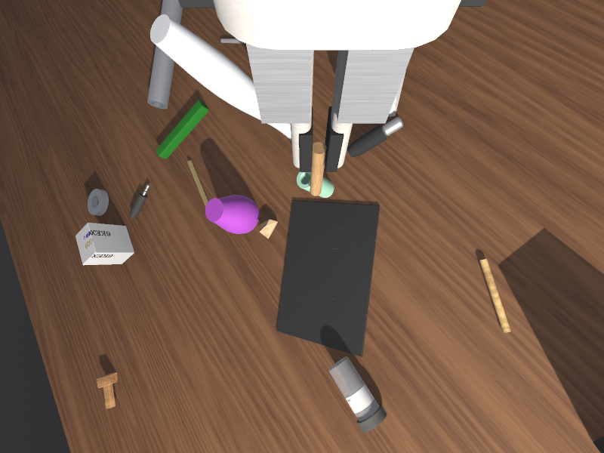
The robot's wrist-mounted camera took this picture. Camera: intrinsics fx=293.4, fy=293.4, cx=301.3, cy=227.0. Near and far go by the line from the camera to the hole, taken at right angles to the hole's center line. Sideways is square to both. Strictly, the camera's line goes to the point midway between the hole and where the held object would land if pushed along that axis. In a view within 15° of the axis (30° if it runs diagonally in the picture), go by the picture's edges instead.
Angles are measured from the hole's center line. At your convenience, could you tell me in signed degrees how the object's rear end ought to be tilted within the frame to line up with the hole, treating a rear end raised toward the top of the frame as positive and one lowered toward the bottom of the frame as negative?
-26°

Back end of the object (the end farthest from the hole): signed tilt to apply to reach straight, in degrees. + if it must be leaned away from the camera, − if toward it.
16°

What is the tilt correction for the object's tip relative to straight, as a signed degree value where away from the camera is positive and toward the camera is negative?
-16°

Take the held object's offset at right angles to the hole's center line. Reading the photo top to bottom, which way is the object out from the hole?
Toward the bottom

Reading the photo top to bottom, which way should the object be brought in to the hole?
Toward the top

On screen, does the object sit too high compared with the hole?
No

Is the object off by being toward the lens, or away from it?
Toward the lens, 13 mm.

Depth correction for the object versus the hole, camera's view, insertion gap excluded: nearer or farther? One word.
farther

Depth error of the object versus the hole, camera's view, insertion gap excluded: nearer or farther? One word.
nearer
